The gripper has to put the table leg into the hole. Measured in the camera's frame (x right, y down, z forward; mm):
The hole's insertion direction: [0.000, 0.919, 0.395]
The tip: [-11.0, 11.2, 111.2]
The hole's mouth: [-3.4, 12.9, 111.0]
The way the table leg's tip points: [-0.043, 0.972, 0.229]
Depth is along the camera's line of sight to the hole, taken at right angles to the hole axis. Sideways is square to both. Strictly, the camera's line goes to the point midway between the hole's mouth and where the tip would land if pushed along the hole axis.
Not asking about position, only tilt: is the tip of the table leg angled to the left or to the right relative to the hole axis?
left
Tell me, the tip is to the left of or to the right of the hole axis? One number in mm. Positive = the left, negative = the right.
7
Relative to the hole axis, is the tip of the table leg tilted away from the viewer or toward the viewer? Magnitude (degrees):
toward, 10 deg
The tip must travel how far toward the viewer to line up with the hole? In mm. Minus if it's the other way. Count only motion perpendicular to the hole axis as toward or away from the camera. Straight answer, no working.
1
